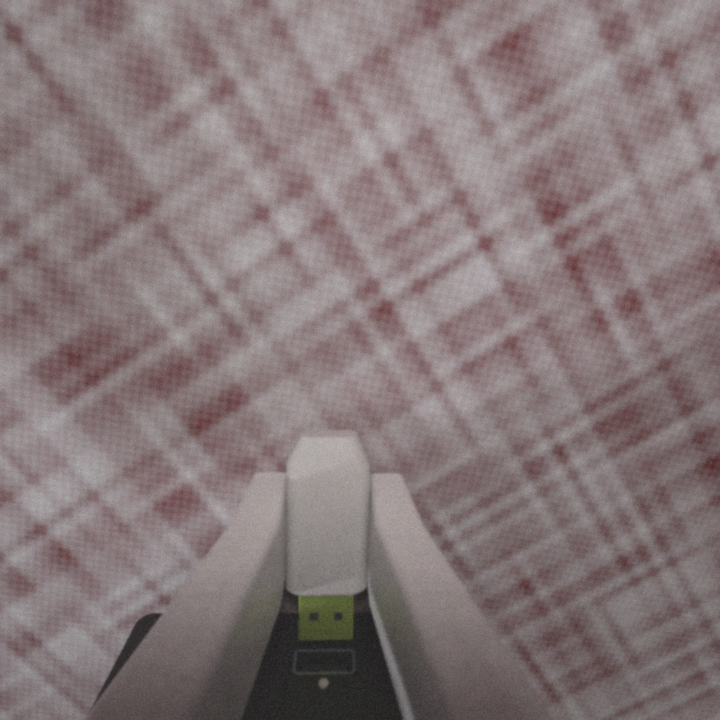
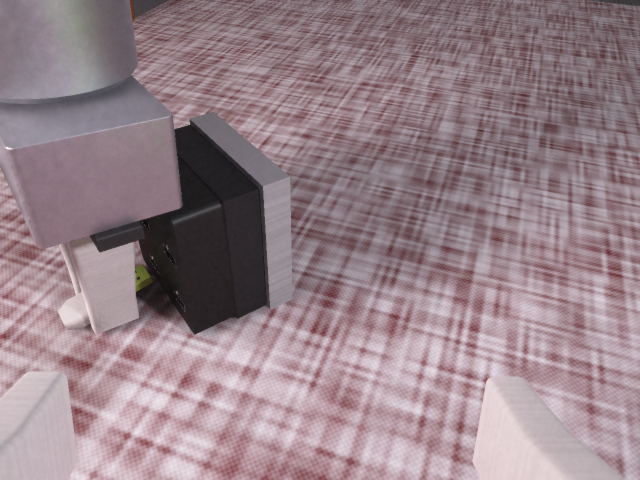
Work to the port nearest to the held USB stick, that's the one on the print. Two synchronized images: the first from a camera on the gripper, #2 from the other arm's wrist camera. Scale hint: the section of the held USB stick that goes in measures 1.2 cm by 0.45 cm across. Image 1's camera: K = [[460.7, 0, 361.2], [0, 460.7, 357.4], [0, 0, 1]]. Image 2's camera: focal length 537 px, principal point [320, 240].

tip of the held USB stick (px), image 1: [325, 633]
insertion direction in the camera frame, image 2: [0.82, -0.36, 0.45]
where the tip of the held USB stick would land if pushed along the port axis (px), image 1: [325, 648]
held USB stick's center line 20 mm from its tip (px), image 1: [327, 549]
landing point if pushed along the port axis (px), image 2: [155, 269]
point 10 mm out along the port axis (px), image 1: [325, 625]
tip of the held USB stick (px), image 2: [148, 272]
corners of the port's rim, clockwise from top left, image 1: [297, 651], [352, 651], [352, 671], [295, 672]
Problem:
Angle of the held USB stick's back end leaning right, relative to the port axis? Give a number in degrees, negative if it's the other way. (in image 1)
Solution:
0
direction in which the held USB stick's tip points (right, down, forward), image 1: [-0.02, 0.99, 0.10]
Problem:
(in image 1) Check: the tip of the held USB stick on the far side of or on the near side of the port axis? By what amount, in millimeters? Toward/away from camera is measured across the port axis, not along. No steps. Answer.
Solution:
3 mm to the far side
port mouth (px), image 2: [154, 265]
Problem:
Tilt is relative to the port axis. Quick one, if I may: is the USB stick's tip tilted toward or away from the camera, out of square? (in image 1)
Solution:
Toward
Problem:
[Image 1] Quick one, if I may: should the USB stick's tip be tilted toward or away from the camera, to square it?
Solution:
Away
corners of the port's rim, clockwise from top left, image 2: [149, 254], [158, 268], [160, 275], [151, 261]
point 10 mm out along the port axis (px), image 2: [136, 272]
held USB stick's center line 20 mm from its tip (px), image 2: [112, 292]
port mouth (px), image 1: [324, 661]
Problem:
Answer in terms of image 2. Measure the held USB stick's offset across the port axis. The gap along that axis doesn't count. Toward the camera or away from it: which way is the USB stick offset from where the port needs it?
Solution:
Away
